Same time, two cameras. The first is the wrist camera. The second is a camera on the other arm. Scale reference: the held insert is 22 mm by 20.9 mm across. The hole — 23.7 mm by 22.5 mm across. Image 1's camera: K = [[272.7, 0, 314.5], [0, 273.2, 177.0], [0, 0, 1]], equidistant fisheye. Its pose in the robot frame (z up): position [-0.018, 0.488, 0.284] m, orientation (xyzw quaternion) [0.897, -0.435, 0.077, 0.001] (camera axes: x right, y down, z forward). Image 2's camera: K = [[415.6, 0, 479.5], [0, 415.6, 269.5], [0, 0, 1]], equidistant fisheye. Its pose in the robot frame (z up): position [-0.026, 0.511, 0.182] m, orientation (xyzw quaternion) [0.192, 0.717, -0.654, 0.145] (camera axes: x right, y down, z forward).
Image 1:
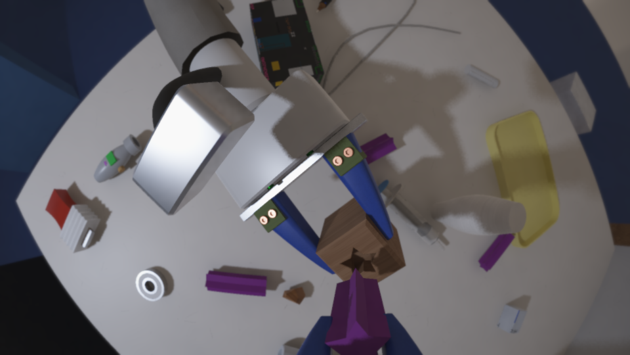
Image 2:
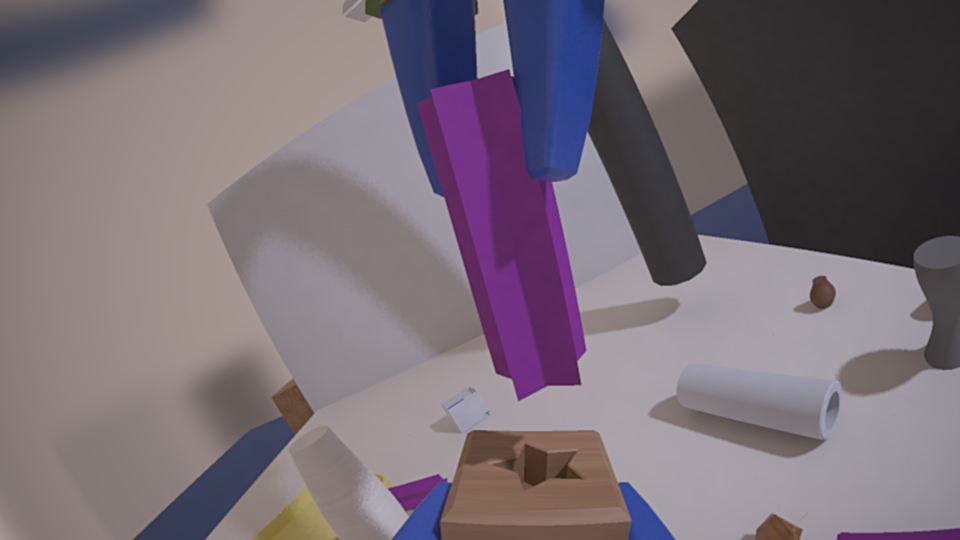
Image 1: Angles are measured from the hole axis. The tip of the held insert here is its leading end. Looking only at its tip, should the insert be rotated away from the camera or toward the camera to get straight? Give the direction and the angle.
Toward the camera, 19°
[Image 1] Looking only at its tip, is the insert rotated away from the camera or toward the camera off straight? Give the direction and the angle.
Away from the camera, 19°
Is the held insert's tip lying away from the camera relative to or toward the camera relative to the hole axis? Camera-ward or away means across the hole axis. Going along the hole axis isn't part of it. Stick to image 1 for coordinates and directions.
toward
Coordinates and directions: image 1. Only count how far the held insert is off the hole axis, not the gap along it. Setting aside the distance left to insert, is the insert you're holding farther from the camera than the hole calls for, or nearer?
Nearer
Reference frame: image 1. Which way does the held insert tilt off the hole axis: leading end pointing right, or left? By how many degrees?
1° left
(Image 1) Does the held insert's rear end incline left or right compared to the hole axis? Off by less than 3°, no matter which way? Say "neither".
neither
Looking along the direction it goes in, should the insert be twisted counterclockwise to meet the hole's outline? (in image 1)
Yes.
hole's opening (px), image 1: [360, 263]
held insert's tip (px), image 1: [357, 287]
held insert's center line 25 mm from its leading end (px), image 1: [357, 305]
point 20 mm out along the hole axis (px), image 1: [359, 283]
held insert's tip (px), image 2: [543, 370]
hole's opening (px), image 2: [540, 463]
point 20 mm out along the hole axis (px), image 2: [542, 390]
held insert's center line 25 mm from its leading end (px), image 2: [518, 268]
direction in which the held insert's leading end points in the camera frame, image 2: [0.26, 0.92, 0.29]
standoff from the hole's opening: 26 mm
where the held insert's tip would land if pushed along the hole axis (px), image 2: [540, 468]
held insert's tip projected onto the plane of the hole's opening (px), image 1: [358, 261]
